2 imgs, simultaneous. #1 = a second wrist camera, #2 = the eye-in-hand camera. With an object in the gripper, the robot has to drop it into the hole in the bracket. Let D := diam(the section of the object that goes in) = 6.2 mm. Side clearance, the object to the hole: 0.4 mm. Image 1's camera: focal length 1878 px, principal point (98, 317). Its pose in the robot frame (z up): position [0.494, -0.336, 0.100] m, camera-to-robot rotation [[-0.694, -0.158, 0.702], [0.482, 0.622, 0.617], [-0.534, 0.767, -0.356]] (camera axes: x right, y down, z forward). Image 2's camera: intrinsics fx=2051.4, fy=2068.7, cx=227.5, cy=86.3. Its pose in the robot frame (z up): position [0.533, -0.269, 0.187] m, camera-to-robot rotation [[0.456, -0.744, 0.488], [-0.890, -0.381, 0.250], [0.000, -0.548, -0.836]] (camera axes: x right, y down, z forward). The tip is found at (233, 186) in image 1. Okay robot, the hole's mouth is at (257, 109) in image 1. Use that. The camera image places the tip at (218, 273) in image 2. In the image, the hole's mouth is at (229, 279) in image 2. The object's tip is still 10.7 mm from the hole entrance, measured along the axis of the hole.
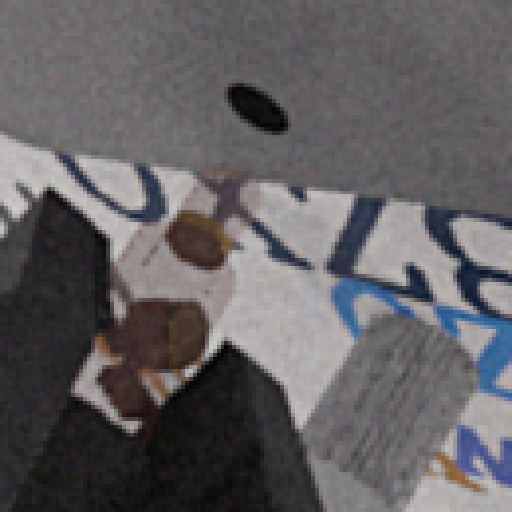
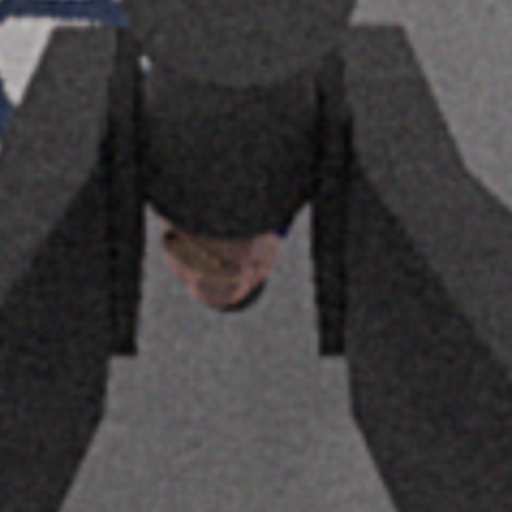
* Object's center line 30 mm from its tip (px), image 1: (81, 425)
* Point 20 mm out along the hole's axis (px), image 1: (150, 264)
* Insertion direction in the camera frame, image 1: [0.53, -0.77, 0.36]
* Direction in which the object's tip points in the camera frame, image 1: [0.47, -0.71, 0.52]
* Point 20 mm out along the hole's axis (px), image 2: (229, 172)
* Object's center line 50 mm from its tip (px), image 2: (233, 47)
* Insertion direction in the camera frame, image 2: [0.00, 0.55, 0.84]
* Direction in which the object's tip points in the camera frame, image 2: [-0.02, 0.39, 0.92]
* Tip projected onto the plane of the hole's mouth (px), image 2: (218, 326)
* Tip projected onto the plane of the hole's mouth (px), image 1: (290, 103)
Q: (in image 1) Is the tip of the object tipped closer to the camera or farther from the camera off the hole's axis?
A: Farther
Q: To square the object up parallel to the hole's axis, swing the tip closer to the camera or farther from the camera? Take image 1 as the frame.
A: Closer
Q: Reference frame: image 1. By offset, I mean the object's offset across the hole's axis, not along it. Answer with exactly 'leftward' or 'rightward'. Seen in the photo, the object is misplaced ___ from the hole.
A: rightward
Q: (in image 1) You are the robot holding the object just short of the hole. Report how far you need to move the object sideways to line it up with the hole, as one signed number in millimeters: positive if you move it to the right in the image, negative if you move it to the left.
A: -2.3 mm
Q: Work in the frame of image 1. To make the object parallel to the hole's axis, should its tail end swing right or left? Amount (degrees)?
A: Left, 1°
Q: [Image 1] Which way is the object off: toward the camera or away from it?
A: Toward the camera, 4.7 mm.
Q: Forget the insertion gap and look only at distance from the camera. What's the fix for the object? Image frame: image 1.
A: Move it away from the camera.
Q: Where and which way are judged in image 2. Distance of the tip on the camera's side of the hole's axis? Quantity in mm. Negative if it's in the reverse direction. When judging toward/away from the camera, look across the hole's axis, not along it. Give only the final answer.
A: 5.1
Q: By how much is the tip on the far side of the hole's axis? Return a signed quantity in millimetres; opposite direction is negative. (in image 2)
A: -5.1
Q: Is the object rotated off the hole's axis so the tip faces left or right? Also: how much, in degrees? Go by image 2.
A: Left, 1°
